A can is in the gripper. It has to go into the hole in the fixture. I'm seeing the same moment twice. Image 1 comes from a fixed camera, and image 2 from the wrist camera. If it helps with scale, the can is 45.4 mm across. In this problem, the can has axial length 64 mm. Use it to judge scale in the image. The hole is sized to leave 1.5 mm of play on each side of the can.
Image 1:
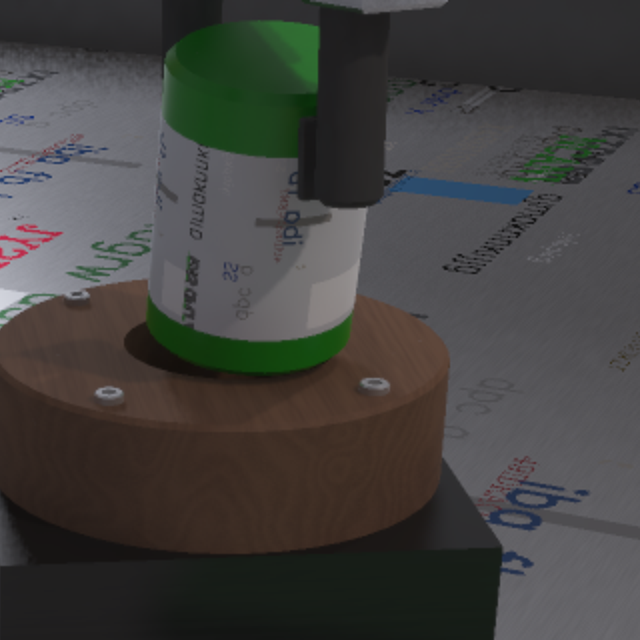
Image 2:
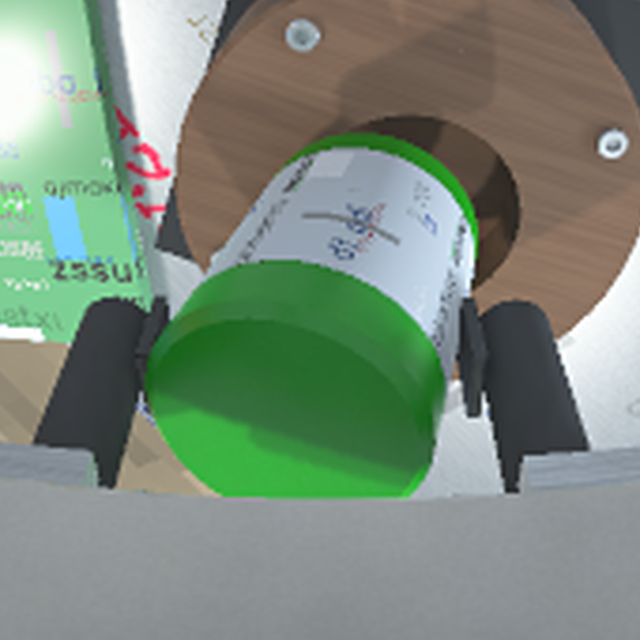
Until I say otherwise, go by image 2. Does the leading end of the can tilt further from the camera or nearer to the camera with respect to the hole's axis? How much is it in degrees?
Further, 1°
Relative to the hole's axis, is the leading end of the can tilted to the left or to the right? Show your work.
Leading end at (370, 228)
50 mm back along its center line: (306, 374)
If it were straight, that would be at (355, 386)
The difference has a component of 50.0 px to the left
At about 6.25 px/mm, that's 50.0 / 6.25 = 8.0 mm
Its back end leans asin(8.0 / 50) = 9° that way, so its leading end points to the right
So: Right
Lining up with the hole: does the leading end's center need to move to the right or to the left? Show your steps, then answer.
Leading end at (370, 228), hole at (408, 218)
Gap along the axis ≈ 5.3 mm
Pushed straight in, it lands at (371, 216)
Its miss has a component of 36.8 px to the left
Scale that way ≈ 4.66 px/mm
Offset = 36.8 / 4.66 = 7.9 mm
So: Right
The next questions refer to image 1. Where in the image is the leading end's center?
(247, 330)
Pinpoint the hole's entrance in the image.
(230, 342)
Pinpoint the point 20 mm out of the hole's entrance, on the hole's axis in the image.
(233, 258)
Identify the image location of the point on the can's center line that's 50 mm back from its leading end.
(268, 120)
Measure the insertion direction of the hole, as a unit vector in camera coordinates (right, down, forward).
[0.03, 0.90, 0.43]
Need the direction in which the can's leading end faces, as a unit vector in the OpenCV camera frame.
[0.00, 0.83, 0.56]
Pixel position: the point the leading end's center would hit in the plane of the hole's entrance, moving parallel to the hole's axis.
(246, 353)
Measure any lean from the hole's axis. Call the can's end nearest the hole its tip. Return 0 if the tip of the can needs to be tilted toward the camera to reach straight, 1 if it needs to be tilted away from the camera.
0
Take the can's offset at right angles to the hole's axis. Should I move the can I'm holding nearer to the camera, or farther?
I should move it farther.
